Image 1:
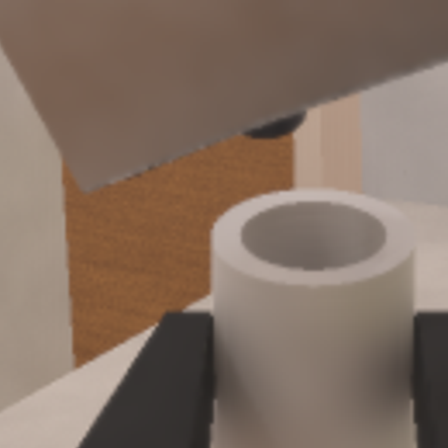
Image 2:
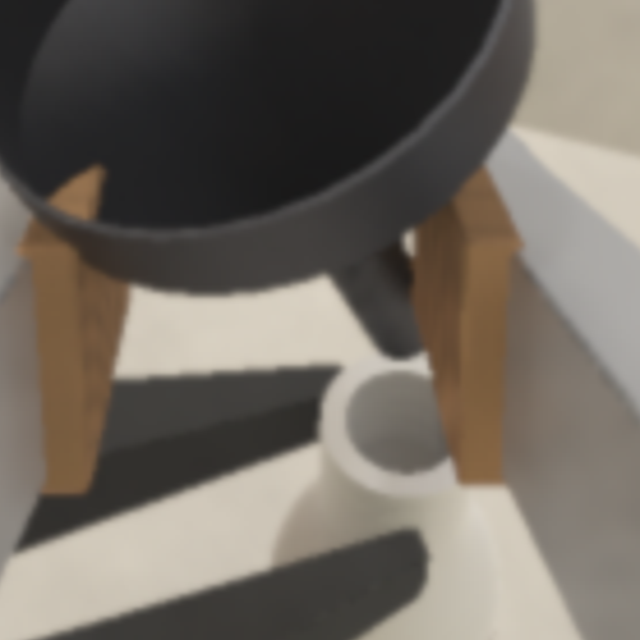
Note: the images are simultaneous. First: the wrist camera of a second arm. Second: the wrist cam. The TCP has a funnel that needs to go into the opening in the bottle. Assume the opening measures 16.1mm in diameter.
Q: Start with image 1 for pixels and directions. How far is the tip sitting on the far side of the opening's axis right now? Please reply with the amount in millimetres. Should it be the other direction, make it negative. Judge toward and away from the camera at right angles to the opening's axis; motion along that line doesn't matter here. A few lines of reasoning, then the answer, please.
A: Image 1: tip at [265, 111], opening at [313, 234]
Image 2: tip at [403, 330], opening at [403, 420]
Let g be the gap along the axis, d the offset away from image 1's camera, and s the offset to the right in image 1
s ≈ -5.1 mm
In image 1 it looks 12.9 mm out along the axis: 0.89 g + 0.46 d + 0.01 s = 12.9
In image 2 it looks -1.5 mm across the axis (right is positive): 0.87 d + 0.5 s = -1.5
Solving: g = 13.9 mm, d = 1.2 mm
So: 1.2

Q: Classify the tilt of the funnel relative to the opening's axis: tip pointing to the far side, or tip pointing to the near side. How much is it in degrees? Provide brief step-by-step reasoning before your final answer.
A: If it were straight, the funnel would be seen about 67° from end-on
It's seen about 49° from end-on
Its tail end leans 67 - 49 = 18° to the near side, so its tip points to the far side
So: far side, 18°

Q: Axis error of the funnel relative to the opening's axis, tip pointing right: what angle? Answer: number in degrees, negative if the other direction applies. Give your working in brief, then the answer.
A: Tip at [265, 111]
10 mm back along its center line: [262, 38]
If it were straight, that would be at [264, 23]
The difference has a component of 1.3 px left
At about 9.57 px/mm, that's 1.3 / 9.57 = 0.1 mm
Its tail end leans asin(0.1 / 10) = 1° that way, so its tip points right
So: 1

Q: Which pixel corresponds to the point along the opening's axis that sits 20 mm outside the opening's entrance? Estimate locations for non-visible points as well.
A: [313, 62]

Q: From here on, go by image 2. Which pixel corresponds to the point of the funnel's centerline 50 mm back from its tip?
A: [290, 111]

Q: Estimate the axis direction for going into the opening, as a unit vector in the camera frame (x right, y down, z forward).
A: [0.01, 0.71, 0.70]

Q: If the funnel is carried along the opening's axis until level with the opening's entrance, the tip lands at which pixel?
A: [396, 387]

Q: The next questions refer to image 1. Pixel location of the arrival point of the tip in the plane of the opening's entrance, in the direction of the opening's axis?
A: [266, 229]
